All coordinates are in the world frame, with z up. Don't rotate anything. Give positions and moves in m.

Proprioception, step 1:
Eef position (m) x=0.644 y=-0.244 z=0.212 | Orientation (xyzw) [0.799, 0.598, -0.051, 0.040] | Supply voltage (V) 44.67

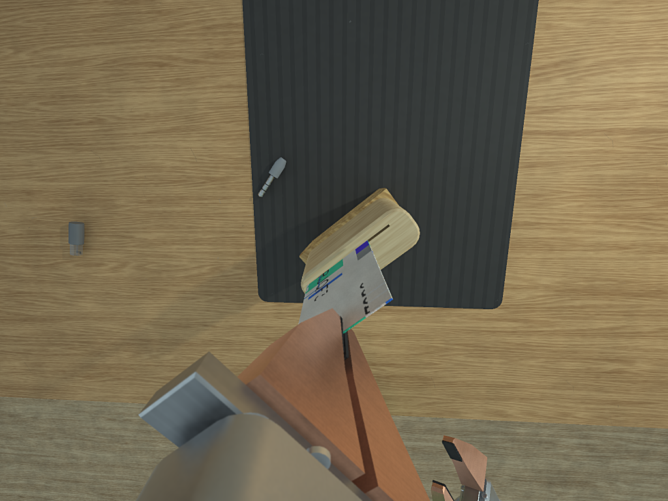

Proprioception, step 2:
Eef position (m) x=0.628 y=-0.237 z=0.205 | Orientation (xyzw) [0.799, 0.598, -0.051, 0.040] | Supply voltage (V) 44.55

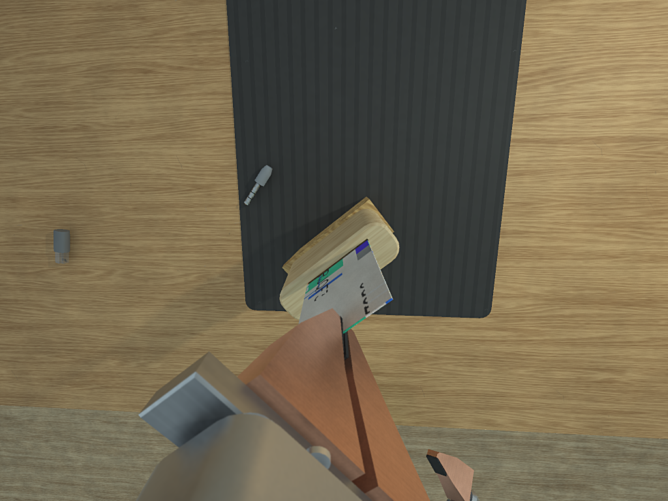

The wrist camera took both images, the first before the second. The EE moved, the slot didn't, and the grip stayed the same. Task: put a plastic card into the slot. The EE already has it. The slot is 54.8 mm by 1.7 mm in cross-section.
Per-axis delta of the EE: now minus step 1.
x=-0.016 y=0.007 z=-0.007
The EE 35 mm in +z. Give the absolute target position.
x=0.628 y=-0.237 z=0.240
